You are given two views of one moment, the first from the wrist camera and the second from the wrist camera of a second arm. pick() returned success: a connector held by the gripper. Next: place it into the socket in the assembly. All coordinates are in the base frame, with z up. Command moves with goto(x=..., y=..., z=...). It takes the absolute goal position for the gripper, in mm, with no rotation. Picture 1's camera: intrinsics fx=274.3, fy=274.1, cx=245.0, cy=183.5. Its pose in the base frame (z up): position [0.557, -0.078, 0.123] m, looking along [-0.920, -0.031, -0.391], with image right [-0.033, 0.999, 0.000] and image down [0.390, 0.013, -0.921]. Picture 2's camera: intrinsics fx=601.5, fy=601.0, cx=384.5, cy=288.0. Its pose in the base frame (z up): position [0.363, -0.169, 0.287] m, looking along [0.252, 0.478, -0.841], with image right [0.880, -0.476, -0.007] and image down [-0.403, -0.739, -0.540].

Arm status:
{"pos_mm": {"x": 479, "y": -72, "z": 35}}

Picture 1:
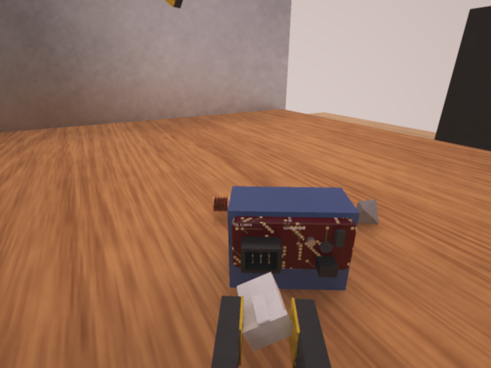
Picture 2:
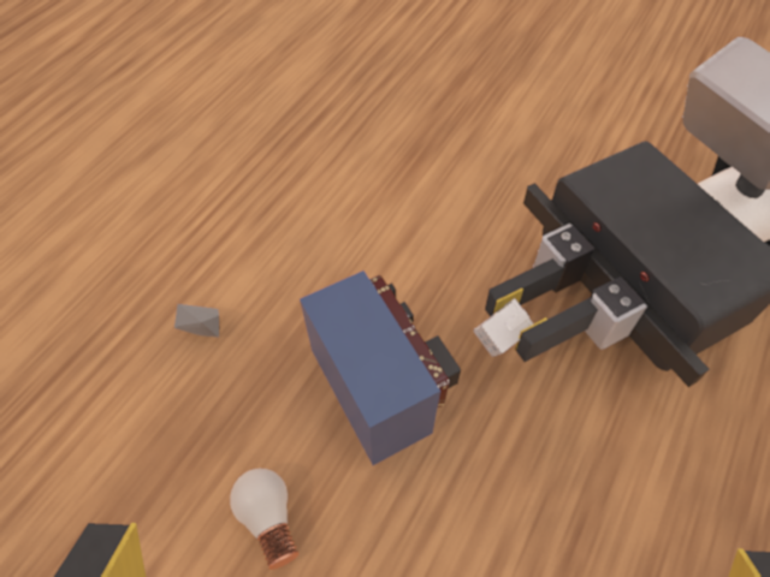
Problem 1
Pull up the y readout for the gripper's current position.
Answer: -72 mm
